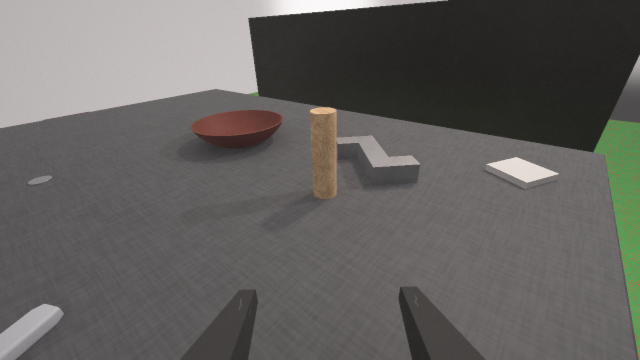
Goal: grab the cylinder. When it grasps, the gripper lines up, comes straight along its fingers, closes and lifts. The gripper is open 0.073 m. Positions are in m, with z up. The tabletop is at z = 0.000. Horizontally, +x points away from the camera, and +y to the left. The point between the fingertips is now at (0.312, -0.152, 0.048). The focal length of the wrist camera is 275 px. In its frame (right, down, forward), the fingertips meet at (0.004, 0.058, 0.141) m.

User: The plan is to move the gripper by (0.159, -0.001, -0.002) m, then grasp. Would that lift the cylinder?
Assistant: No.

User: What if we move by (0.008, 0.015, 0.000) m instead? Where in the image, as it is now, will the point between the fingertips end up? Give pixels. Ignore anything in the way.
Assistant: (299, 281)

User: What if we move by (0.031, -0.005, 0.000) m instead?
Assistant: (334, 250)
